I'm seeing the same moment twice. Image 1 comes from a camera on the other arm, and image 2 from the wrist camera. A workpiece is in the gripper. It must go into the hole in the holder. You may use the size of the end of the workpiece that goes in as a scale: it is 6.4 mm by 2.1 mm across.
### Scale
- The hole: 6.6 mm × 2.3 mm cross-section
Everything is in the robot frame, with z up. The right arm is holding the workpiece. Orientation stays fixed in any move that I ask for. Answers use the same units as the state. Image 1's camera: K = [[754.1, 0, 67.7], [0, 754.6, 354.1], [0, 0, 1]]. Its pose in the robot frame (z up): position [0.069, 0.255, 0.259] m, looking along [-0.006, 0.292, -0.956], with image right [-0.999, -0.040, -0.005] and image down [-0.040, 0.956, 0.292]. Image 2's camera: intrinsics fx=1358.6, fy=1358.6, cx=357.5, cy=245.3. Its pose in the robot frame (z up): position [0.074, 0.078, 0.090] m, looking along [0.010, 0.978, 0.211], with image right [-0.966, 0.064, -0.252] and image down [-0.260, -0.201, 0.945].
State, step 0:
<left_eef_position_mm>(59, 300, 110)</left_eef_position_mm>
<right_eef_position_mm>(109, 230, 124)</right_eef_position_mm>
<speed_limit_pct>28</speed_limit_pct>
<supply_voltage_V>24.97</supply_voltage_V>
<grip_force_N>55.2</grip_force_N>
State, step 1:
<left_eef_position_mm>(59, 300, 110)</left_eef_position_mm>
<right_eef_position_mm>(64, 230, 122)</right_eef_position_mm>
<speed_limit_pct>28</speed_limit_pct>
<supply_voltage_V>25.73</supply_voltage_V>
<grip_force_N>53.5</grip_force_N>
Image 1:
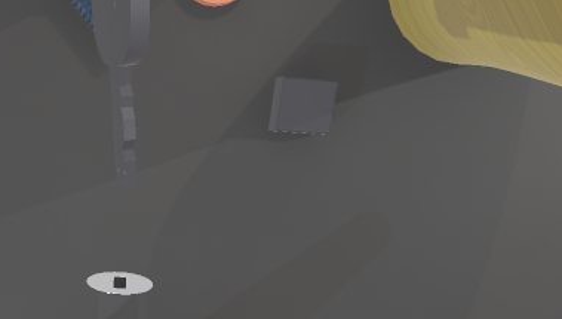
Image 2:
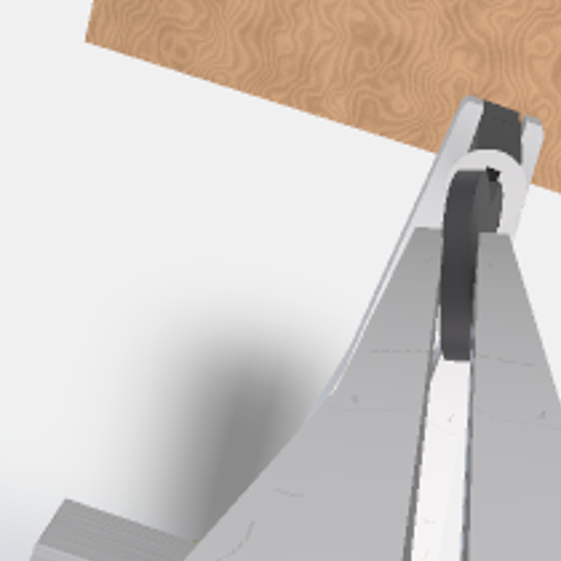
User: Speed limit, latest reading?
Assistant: 28%
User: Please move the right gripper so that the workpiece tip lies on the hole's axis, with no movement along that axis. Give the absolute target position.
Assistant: (64, 231, 126)
